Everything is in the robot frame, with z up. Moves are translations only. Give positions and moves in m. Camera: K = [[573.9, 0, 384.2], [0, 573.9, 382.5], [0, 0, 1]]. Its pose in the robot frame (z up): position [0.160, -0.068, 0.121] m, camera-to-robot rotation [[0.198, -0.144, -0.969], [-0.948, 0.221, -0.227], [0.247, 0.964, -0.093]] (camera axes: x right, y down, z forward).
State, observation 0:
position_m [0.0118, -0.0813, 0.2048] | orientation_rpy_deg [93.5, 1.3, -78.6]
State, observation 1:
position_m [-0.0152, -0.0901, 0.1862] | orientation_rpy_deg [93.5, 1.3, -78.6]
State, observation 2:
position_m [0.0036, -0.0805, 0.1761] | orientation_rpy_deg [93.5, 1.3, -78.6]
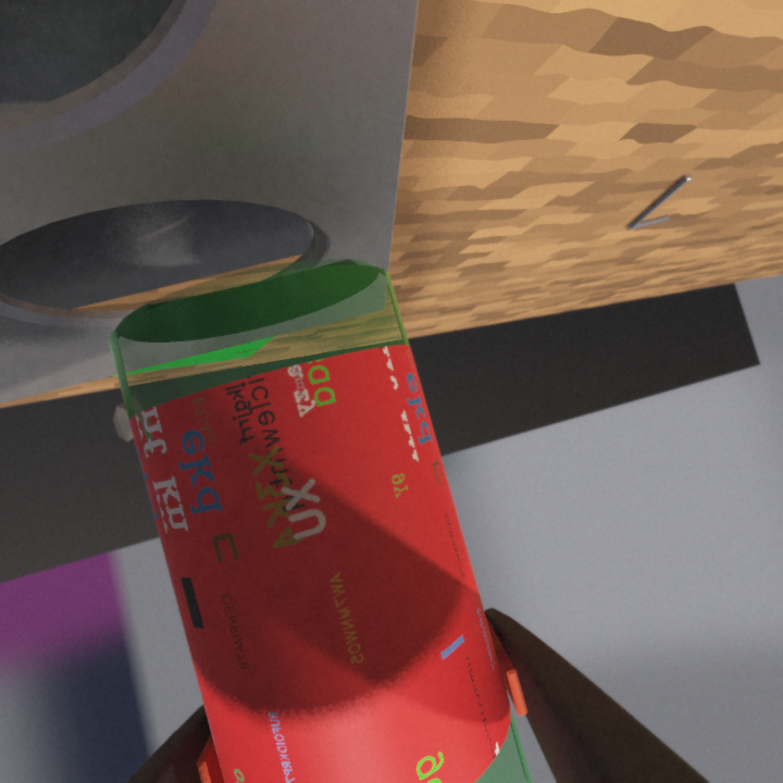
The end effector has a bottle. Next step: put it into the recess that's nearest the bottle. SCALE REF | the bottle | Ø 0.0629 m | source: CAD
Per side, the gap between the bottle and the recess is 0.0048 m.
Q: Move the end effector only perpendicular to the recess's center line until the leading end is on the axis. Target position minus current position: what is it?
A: [-0.0071, 0.0179, 0.0000]
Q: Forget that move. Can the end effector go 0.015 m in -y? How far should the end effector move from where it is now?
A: [0.0000, -0.0150, 0.0000]
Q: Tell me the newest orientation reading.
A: [93.5, 1.3, -78.6]
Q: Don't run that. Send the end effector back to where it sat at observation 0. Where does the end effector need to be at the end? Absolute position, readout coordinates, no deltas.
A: [0.0118, -0.0813, 0.2048]
